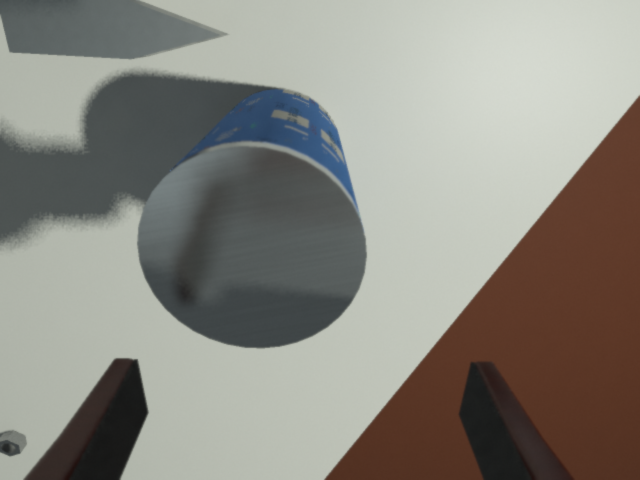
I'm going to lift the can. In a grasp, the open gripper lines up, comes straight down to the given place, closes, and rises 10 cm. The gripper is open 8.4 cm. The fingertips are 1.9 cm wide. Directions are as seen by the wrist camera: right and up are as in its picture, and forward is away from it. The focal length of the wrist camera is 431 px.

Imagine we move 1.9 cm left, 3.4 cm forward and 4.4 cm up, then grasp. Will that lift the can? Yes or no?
Yes
